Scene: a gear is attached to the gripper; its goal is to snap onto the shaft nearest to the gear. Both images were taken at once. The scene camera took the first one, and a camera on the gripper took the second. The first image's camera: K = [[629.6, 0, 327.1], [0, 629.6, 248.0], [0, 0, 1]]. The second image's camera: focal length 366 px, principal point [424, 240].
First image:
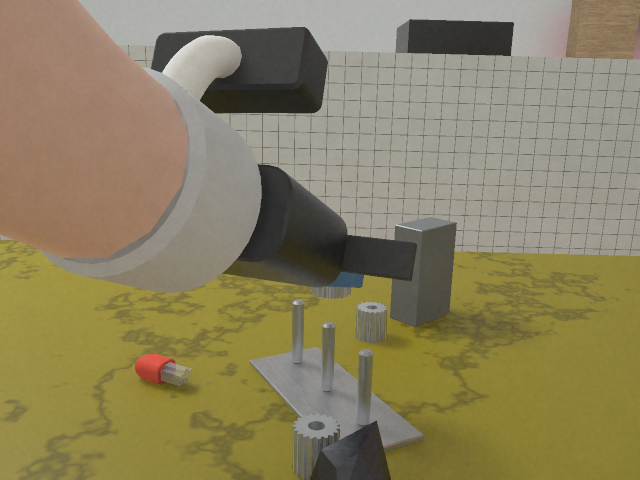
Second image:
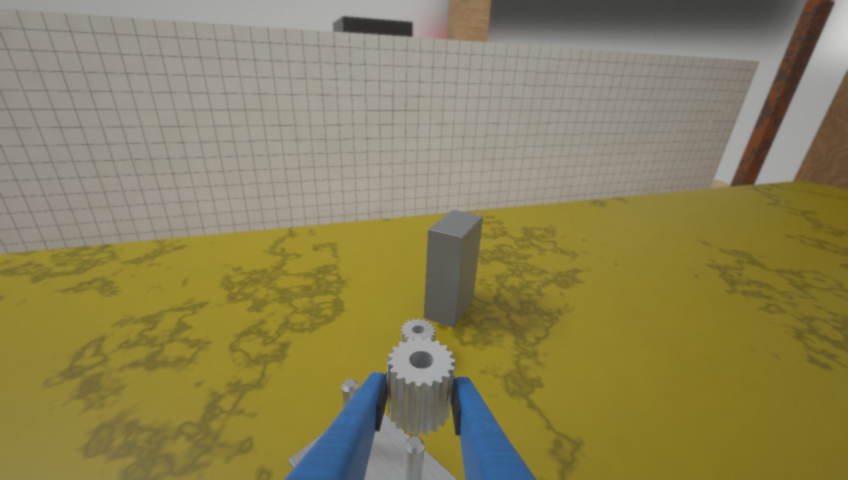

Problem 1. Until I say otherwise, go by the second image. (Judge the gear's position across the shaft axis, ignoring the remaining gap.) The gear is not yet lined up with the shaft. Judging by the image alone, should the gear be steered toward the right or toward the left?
Toward the left
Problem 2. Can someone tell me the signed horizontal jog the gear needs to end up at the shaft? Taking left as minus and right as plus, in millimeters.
-0.9 mm
